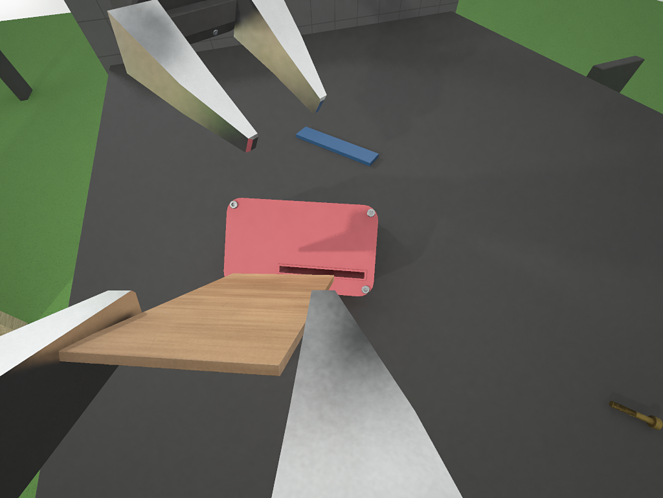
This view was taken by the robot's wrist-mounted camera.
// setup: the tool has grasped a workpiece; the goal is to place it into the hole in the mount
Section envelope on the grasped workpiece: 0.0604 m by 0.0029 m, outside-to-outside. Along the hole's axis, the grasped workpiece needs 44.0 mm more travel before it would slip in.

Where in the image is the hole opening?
(321, 272)
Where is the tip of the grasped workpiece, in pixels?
(282, 276)
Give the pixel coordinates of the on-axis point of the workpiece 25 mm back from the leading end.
(267, 287)
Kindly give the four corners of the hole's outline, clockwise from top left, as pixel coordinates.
(279, 265), (364, 272), (364, 278), (279, 272)
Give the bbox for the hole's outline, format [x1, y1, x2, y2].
[279, 265, 364, 278]
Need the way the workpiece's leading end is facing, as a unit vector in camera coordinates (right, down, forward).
[0.14, -0.11, 0.98]
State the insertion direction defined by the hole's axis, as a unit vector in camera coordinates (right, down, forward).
[0.07, -0.04, 1.00]
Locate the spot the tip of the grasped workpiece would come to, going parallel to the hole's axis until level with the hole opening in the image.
(297, 267)
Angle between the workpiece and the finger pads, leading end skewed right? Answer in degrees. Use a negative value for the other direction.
7
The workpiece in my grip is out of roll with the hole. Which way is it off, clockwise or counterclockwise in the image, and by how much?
Counterclockwise, by 4°.
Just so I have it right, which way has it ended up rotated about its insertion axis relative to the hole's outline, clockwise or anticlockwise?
Anticlockwise
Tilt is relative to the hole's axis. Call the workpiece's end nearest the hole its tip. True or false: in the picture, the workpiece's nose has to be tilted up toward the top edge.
False
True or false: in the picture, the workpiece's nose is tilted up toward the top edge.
True
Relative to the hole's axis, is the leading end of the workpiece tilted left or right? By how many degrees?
4° right
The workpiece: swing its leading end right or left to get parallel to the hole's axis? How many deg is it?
4° left
